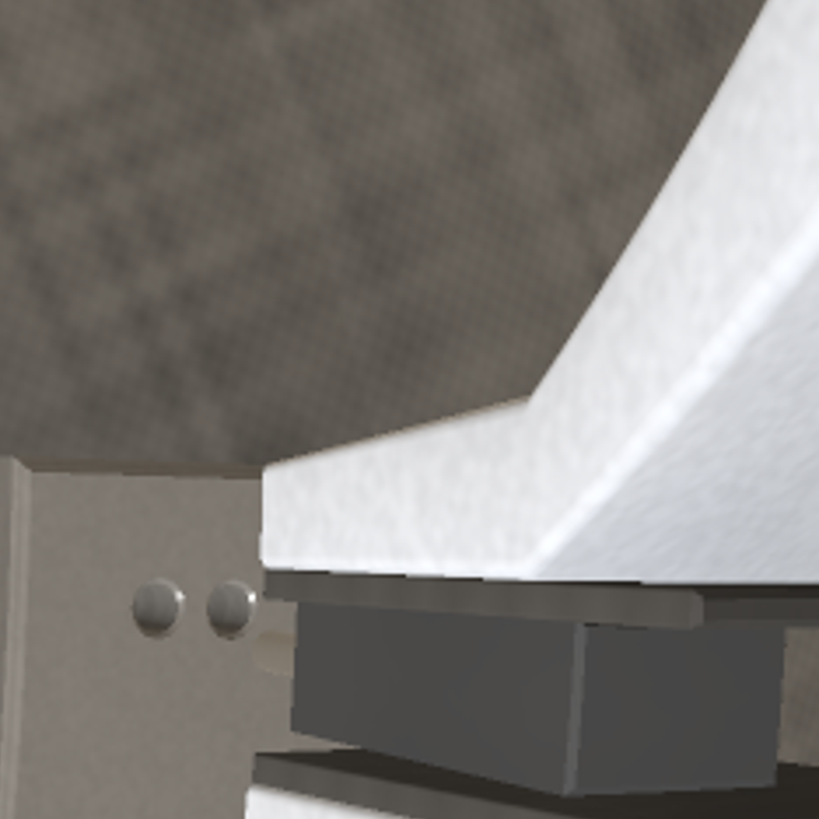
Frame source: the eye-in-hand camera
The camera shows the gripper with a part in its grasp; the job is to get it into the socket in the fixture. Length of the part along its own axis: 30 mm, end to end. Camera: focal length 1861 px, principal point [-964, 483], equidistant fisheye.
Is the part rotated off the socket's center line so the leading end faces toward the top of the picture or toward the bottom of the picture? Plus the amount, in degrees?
0 degrees
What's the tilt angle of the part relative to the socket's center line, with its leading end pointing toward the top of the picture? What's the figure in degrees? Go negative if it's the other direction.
0
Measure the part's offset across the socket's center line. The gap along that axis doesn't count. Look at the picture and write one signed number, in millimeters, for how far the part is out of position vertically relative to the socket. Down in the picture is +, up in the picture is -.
+1 mm
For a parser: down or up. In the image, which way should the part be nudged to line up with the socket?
up
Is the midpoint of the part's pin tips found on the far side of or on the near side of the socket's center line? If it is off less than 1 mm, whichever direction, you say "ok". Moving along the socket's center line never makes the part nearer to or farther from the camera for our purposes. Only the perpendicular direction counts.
Near side
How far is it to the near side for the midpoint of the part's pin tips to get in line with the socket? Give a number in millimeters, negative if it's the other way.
-2
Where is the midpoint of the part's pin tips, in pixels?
[310, 651]
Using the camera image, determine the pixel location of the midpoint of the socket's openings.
[195, 608]
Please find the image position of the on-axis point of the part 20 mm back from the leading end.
[534, 683]
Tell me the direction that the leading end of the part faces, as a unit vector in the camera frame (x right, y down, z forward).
[0.17, 0.02, 0.99]
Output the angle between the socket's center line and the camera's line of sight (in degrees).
26
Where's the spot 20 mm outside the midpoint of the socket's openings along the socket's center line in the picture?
[362, 627]
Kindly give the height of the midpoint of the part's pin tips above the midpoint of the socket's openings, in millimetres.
18
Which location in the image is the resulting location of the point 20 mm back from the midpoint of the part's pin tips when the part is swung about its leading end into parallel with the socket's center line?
[534, 683]
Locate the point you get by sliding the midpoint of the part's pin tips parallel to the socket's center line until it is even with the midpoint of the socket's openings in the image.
[166, 630]
